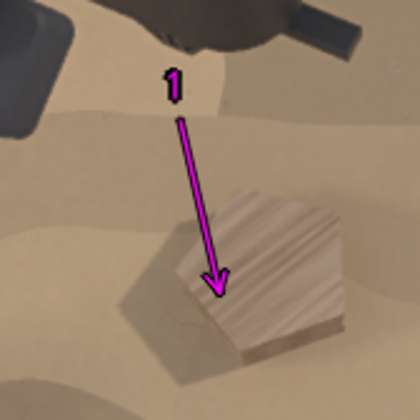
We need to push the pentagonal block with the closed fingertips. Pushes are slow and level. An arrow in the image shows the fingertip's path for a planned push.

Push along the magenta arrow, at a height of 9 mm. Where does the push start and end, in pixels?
From (180, 120) to (219, 292)

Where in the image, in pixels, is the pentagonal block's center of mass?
(268, 275)

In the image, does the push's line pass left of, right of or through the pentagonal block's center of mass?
Left of it

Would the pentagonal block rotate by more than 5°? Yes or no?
Yes
